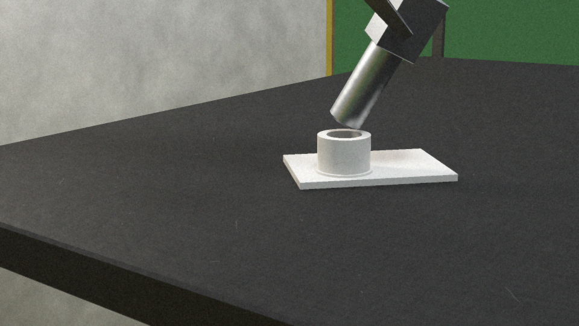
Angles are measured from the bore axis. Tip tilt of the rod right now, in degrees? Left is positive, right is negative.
+29°
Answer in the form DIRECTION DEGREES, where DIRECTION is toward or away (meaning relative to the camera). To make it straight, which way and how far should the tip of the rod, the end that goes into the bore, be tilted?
toward 7
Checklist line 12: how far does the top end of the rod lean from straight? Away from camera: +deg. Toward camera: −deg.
-7°
